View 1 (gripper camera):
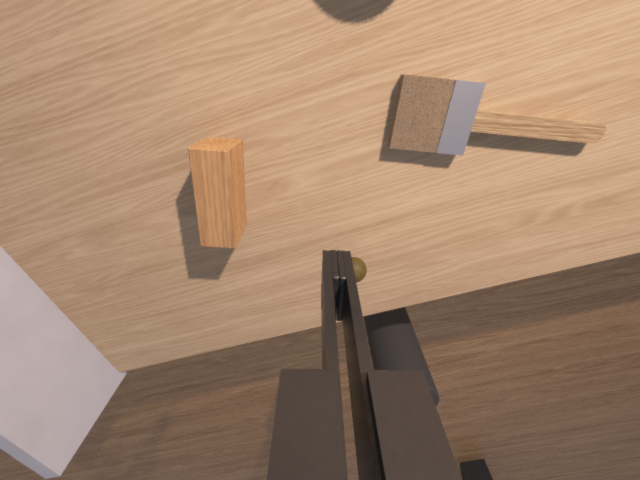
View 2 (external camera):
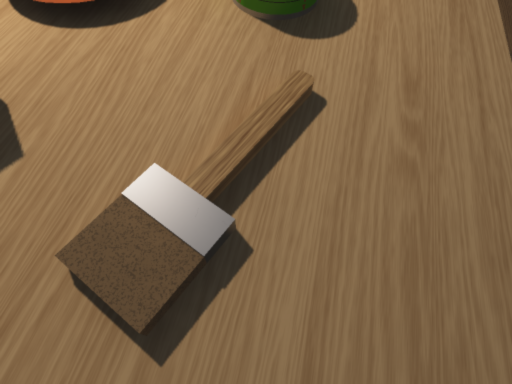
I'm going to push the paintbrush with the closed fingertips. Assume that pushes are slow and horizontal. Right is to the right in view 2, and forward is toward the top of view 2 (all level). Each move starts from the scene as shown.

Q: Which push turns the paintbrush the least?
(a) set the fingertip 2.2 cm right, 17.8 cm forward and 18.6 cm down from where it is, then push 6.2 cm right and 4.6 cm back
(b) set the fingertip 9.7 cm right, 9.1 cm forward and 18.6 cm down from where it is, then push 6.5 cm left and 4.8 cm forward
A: (b)

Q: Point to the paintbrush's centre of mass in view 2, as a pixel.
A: [195, 194]

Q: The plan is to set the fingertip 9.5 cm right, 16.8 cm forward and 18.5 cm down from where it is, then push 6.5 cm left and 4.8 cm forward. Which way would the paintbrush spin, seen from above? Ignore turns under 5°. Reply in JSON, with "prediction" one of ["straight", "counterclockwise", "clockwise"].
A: {"prediction": "counterclockwise"}

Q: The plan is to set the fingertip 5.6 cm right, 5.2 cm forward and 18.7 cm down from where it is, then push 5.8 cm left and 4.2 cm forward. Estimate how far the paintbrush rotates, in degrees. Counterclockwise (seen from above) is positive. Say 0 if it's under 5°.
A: -20

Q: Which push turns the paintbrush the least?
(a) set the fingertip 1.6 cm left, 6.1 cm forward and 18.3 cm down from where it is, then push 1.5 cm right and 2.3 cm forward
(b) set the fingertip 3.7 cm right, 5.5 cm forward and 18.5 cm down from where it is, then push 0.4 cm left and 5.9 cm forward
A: (a)

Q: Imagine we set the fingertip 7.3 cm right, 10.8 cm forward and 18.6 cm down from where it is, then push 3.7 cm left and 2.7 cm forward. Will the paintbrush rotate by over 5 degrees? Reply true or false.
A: false
